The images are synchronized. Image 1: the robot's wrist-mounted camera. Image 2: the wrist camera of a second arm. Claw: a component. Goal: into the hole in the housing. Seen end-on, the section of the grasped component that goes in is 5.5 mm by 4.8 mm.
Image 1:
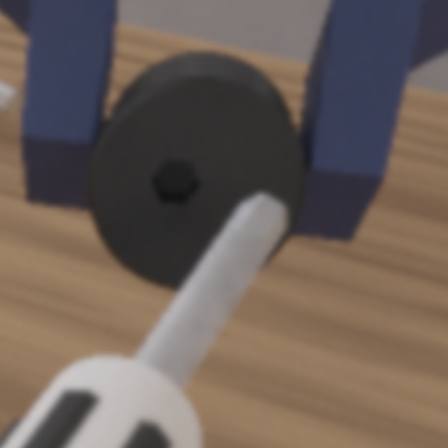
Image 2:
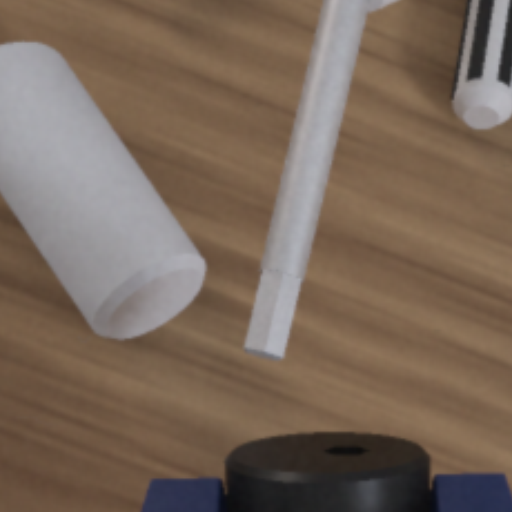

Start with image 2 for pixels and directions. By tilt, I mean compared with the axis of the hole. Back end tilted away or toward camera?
away

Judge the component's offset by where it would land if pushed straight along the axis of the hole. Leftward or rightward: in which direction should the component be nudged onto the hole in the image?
Rightward

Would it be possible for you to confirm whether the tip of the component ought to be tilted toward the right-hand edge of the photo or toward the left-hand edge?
It ought to be tilted toward the right-hand edge.

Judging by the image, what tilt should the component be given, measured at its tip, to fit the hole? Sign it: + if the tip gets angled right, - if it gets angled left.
15°

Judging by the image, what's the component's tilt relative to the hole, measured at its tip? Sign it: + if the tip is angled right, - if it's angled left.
-15°
